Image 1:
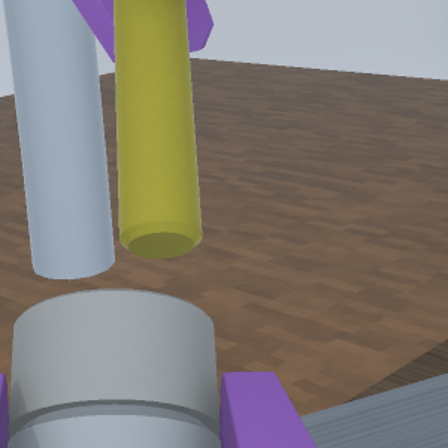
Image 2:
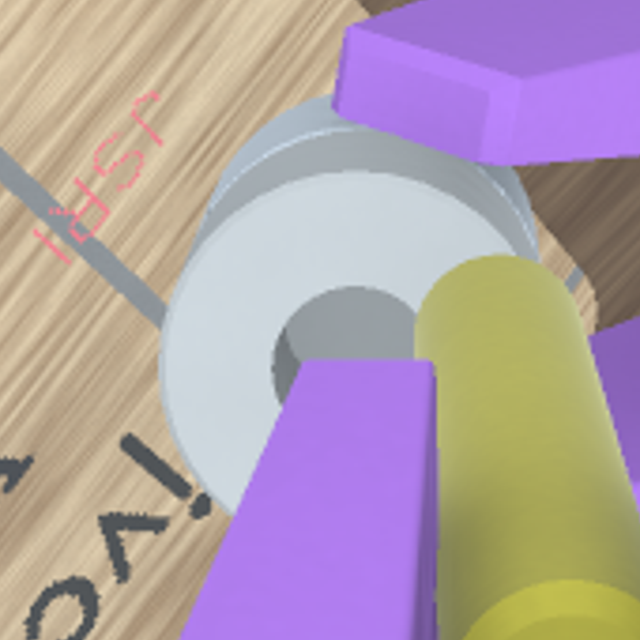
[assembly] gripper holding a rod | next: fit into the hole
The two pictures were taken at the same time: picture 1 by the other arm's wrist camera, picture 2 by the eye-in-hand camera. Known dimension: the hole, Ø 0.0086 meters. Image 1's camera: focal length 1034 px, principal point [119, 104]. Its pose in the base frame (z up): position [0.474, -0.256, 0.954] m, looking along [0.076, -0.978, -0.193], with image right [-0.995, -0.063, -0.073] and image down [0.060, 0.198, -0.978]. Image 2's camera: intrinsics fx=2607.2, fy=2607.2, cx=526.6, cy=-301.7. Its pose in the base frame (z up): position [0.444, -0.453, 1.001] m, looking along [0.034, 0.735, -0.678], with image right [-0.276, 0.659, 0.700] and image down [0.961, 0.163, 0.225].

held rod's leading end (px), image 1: [161, 246]
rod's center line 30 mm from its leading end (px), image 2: [543, 577]
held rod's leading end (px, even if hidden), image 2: [497, 332]
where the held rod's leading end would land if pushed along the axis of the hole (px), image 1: [163, 302]

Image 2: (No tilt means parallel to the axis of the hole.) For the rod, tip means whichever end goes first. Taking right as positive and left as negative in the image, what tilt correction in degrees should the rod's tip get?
3°
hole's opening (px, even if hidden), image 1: [113, 327]
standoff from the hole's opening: 6.0 mm

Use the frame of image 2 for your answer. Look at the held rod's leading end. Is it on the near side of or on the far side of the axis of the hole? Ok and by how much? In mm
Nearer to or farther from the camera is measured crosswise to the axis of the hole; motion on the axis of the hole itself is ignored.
near side, 3.8 mm
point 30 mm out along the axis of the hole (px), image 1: [112, 86]
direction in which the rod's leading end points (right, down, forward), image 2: [-0.07, -0.07, 1.00]
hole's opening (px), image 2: [354, 368]
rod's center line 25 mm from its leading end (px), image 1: [151, 40]

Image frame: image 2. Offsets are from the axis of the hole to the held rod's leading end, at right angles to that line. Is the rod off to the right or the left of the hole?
It's off to the right.

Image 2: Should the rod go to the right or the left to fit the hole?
It should go to the left.

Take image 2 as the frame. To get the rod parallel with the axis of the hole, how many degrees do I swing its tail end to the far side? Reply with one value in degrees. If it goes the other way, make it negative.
-1
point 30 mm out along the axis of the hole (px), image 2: [326, 591]
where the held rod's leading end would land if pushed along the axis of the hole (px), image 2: [495, 299]

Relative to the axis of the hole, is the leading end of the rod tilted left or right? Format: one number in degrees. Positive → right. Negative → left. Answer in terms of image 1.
1

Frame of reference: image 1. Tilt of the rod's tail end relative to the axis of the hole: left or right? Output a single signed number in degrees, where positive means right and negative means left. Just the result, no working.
-1
